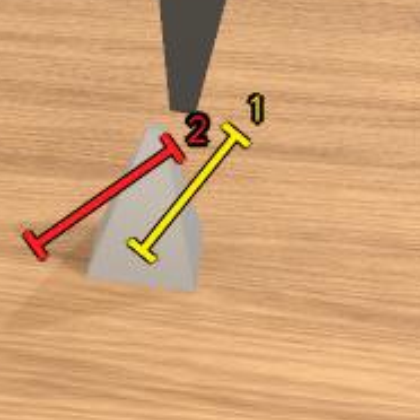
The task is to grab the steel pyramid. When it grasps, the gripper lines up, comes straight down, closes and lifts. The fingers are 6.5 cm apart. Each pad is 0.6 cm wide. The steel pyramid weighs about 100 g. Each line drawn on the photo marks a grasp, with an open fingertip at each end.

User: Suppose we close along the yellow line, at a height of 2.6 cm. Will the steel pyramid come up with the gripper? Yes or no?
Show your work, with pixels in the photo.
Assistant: Open fingertips: [142, 250] and [236, 134]
Way in: clear.
Between the pads: nothing. They close 0.2 cm to the side of it.
Answer: No
